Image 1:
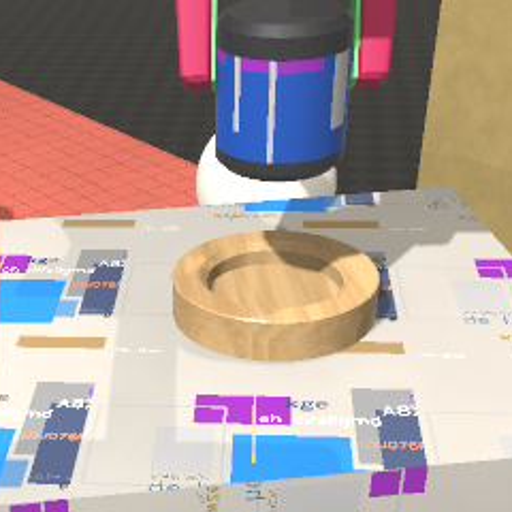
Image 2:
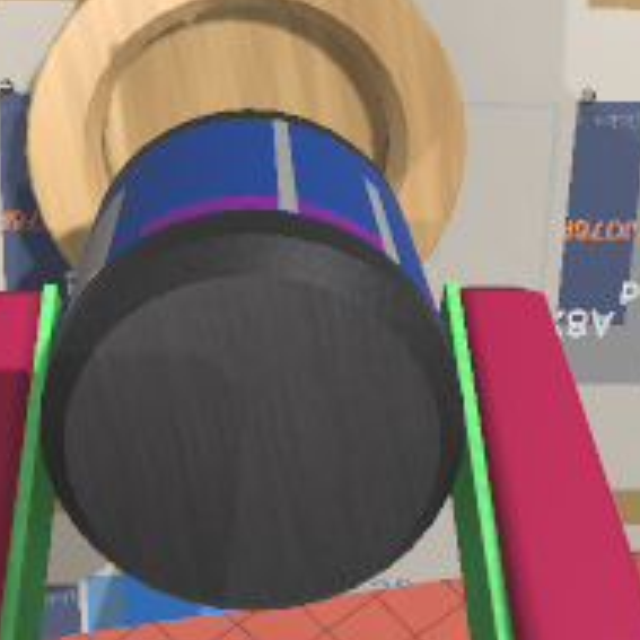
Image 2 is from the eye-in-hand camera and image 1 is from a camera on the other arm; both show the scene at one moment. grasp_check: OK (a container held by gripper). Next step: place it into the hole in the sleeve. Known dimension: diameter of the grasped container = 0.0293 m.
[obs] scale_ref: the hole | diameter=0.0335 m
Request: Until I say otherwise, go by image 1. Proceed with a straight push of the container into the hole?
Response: Yes. It's lined up and straight, so slide it straight in.
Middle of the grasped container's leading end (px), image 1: [278, 161]
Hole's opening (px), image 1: [274, 272]
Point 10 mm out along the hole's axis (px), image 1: [276, 233]
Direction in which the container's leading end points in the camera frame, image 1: [0.04, 0.79, 0.62]
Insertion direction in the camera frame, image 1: [0.04, 0.79, 0.62]
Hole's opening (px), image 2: [245, 151]
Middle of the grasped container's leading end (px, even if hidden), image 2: [249, 253]
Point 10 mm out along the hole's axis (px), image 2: [245, 181]
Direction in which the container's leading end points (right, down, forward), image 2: [0.02, -0.28, 0.96]
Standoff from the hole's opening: 0.0274 m
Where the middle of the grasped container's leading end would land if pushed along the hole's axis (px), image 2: [248, 157]
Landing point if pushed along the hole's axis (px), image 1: [273, 270]
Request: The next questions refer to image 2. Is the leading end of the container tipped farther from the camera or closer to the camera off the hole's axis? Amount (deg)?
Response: 0°
